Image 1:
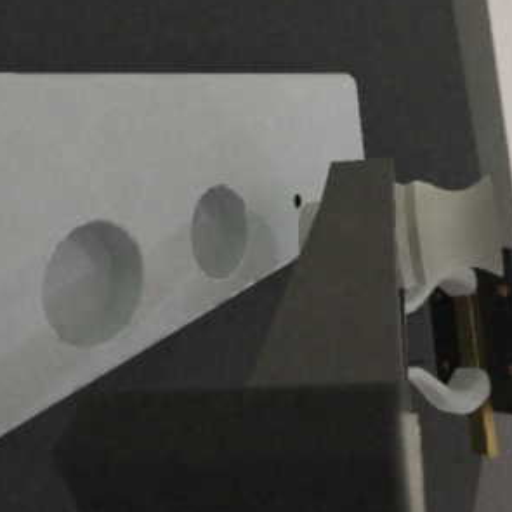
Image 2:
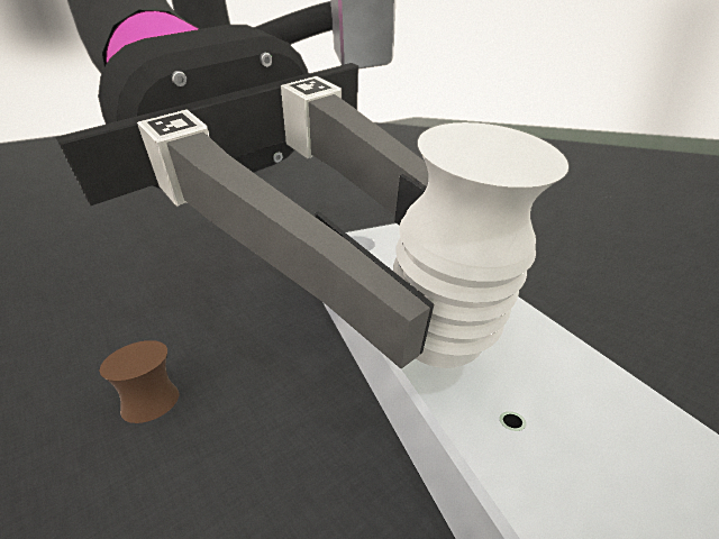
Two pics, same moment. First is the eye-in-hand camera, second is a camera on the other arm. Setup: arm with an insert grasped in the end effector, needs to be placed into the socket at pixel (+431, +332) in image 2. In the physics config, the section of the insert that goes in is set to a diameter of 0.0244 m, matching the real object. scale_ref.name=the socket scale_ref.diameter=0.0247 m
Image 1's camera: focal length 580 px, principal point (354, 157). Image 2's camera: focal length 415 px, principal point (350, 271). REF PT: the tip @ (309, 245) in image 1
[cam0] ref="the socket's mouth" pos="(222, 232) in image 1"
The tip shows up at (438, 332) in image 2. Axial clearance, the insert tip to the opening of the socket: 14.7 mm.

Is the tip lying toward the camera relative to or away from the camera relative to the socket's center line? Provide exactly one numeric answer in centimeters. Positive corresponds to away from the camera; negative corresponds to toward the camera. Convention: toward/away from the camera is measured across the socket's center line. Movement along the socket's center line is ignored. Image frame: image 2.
-2.12

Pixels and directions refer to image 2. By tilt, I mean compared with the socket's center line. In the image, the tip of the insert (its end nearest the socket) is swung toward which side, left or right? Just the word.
left

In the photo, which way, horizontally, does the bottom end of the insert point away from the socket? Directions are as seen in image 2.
Left

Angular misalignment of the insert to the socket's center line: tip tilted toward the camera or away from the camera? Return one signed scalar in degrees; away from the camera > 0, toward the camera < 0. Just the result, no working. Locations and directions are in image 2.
+12

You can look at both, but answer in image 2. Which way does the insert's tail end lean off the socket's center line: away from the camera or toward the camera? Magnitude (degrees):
toward, 12°
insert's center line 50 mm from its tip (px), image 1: (485, 226)
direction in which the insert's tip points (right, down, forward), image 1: [-0.98, 0.12, 0.15]
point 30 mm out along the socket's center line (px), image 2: (433, 249)
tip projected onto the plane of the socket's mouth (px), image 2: (436, 375)
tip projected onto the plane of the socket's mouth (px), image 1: (265, 245)
